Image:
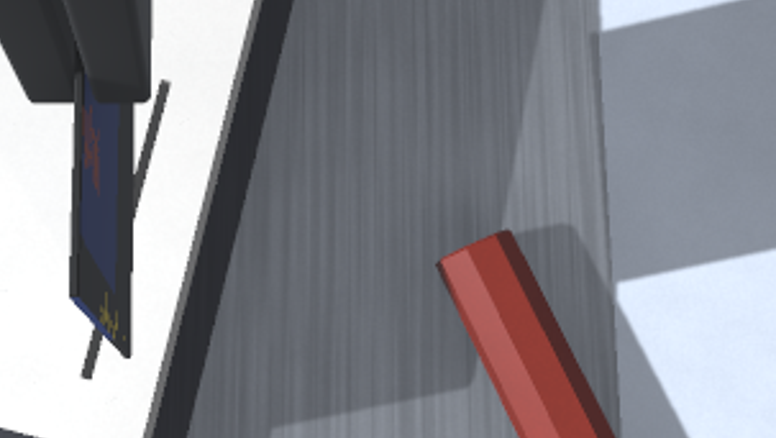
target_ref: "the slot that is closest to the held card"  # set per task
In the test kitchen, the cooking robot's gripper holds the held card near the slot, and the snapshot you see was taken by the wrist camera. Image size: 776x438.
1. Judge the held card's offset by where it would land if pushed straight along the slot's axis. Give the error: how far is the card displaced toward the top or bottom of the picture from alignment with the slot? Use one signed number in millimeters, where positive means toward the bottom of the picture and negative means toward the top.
-2 mm
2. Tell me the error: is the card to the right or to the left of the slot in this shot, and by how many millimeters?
To the right, 2 millimeters
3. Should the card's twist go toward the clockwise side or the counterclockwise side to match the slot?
clockwise
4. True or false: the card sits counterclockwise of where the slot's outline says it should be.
True.
